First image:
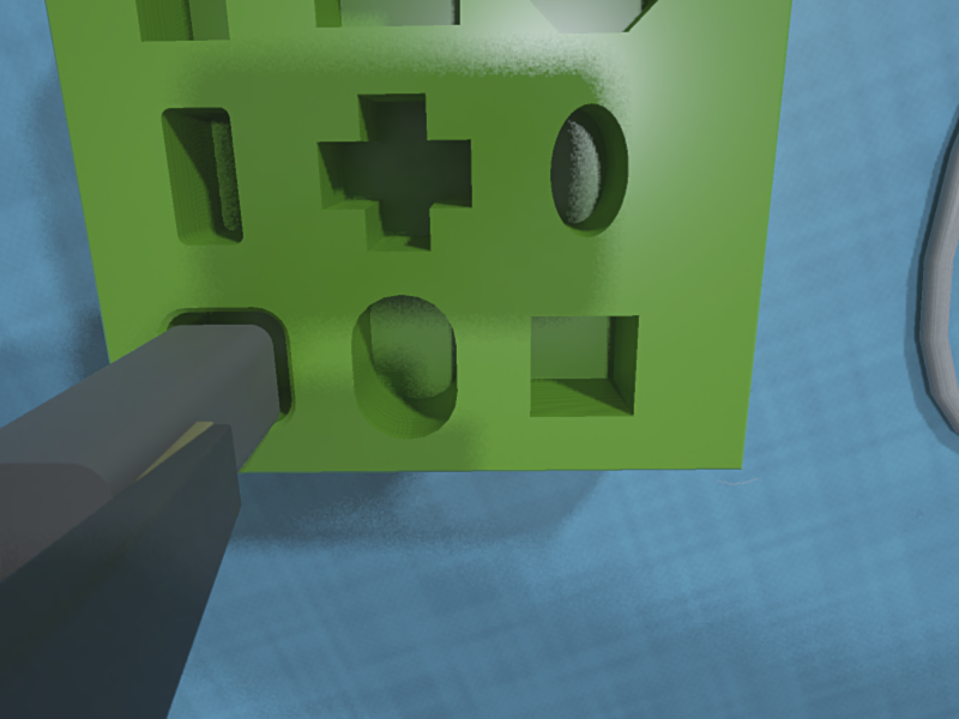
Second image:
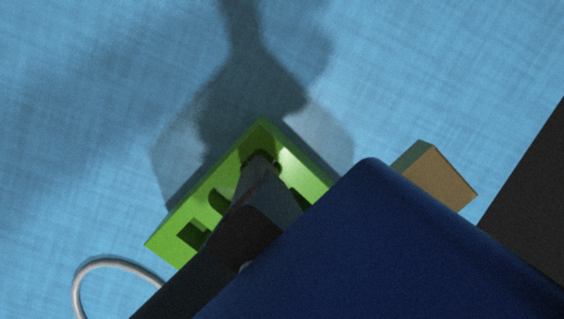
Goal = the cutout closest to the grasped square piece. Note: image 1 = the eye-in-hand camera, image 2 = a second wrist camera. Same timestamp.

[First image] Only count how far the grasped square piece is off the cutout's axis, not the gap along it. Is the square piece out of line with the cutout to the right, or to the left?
right
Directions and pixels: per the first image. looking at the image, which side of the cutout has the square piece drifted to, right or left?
right
